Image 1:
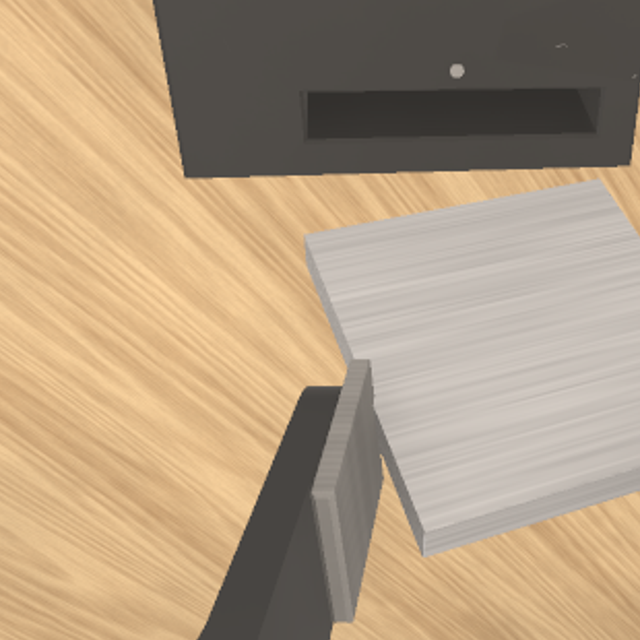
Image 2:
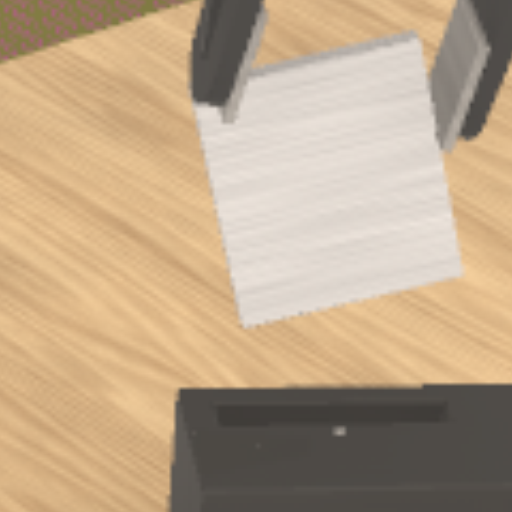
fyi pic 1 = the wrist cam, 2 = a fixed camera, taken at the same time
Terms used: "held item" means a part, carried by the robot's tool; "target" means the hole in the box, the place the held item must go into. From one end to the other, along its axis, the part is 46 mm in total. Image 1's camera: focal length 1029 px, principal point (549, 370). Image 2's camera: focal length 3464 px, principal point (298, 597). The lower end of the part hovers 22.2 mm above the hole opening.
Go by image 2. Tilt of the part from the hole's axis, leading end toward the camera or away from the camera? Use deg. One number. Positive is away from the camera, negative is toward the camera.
-6

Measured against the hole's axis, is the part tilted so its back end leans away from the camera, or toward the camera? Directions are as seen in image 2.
Away

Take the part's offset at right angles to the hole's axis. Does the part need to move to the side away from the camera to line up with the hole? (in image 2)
No

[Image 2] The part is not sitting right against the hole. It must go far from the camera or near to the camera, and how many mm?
Near to the camera, by 5 mm.

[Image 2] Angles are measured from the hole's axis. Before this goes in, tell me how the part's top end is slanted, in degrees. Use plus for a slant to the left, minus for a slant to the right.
+16°

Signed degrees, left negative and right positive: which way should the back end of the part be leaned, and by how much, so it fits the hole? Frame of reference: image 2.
+16°

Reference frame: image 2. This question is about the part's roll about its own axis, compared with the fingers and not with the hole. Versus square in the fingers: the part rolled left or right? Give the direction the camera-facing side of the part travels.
Left

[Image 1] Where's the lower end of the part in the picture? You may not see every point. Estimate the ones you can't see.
(457, 219)

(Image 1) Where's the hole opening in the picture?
(456, 115)

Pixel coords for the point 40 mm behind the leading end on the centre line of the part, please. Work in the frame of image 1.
(580, 445)

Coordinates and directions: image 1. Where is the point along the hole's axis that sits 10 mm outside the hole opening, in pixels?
(464, 147)

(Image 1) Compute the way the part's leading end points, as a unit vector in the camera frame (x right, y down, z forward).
[-0.40, -0.72, 0.56]

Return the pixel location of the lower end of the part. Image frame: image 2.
(351, 297)

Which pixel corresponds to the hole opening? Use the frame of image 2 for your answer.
(333, 412)

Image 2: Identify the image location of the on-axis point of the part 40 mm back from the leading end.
(310, 94)

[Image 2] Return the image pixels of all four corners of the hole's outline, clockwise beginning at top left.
(214, 403), (444, 399), (451, 420), (219, 424)

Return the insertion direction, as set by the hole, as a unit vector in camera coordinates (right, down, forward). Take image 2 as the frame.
[-0.08, 0.82, 0.57]

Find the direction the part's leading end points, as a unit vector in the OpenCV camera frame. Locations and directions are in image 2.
[0.19, 0.87, 0.46]

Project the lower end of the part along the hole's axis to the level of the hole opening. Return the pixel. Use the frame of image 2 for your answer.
(341, 400)

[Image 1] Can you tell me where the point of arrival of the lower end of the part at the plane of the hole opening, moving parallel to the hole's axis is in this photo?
(441, 140)
